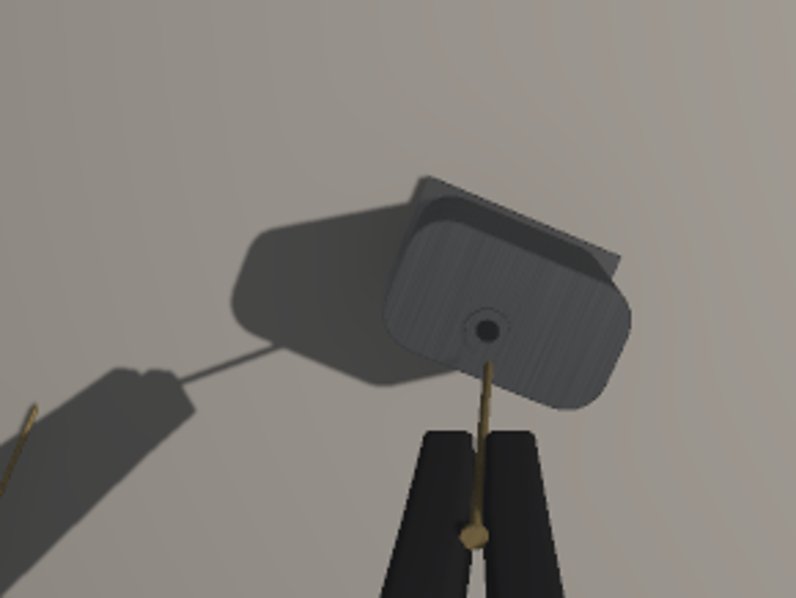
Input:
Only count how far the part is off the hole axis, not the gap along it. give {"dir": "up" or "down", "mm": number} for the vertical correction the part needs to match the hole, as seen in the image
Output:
{"dir": "up", "mm": 4.7}

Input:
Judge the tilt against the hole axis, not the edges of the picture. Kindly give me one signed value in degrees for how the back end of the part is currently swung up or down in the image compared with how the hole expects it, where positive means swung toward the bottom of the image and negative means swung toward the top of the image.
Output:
+9°

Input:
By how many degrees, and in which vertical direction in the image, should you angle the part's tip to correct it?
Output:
9° down

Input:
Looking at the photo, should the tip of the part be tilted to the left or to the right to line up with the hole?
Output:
To the left.

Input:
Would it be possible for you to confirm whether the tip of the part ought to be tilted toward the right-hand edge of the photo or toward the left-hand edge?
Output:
It ought to be tilted toward the left-hand edge.

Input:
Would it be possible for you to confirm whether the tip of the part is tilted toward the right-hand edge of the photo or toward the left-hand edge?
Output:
It is tilted toward the right-hand edge.
